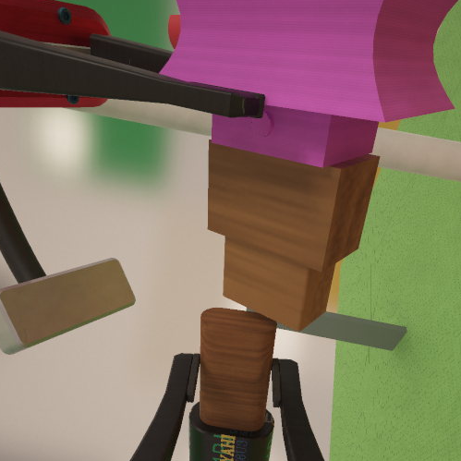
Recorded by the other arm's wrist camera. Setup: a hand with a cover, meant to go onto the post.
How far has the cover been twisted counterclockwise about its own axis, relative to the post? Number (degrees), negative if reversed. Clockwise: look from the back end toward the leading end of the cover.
-31
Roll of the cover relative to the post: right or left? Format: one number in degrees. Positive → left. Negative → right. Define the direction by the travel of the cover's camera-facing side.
31
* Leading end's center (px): [273, 303]
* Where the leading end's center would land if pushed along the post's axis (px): [270, 323]
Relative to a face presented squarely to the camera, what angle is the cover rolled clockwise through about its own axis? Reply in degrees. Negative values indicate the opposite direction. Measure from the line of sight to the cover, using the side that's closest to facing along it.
32
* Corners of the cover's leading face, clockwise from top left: [221, 295], [252, 279], [327, 311], [299, 333]
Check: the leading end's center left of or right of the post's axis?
Right
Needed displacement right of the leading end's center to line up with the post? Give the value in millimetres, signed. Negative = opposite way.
-10
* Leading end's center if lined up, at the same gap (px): [240, 299]
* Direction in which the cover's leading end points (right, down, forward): [-0.05, 0.83, 0.56]
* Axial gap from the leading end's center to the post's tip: 7 mm
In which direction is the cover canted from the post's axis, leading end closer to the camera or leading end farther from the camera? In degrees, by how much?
Farther, 1 degree
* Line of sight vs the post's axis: 58 degrees
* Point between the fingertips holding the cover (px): [310, 106]
